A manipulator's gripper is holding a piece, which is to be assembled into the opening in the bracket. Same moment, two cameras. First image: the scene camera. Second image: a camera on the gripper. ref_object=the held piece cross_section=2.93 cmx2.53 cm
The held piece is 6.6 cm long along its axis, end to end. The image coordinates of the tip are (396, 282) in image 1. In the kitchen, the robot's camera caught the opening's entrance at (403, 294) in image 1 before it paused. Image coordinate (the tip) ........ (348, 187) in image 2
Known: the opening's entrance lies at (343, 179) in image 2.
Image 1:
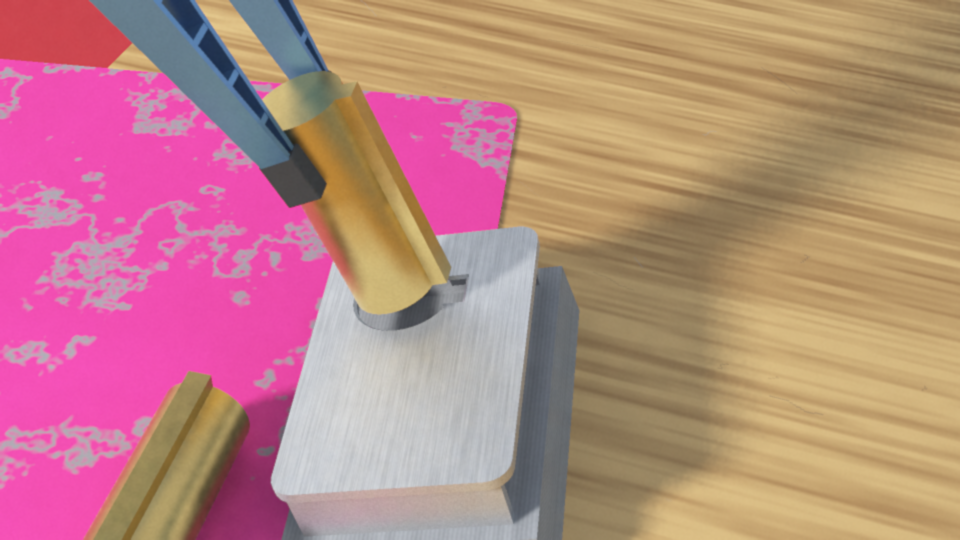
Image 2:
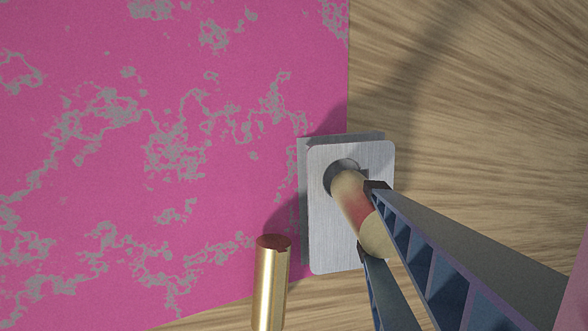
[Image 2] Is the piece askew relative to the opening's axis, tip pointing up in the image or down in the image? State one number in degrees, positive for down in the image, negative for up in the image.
0
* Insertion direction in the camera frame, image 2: [-0.20, -0.22, 0.96]
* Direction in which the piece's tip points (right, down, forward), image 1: [0.35, 0.72, 0.60]

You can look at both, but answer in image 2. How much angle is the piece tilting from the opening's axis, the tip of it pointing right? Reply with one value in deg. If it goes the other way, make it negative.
8

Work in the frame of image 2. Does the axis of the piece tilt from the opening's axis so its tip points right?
Yes

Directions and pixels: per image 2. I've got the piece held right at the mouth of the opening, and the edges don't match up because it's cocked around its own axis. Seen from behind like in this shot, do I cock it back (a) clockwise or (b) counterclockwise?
b
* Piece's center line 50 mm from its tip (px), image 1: (322, 148)

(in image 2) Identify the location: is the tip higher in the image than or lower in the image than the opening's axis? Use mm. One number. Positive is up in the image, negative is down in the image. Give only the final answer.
-3.8

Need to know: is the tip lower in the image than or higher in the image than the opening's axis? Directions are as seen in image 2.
Lower
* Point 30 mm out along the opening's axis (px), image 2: (361, 192)
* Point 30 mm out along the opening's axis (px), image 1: (374, 215)
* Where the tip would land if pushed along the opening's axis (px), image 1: (403, 302)
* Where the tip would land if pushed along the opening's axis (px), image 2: (344, 184)
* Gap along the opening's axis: 7.9 mm

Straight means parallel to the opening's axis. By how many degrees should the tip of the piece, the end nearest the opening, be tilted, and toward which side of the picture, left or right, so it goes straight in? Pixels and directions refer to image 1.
7° to the left
